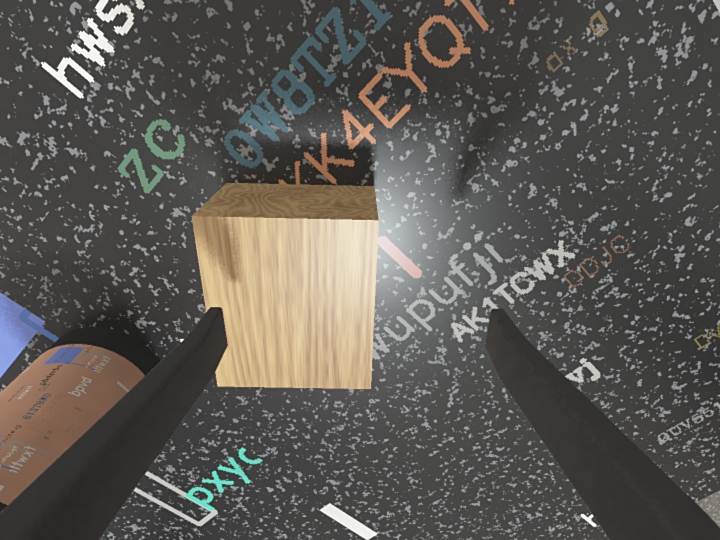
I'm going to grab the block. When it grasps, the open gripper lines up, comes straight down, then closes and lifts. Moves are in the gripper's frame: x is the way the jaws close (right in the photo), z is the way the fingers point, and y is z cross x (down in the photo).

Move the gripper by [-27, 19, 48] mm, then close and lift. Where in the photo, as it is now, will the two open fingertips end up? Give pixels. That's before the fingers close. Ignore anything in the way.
[198, 302] and [390, 303]

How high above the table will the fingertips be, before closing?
22 mm

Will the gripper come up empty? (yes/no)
no
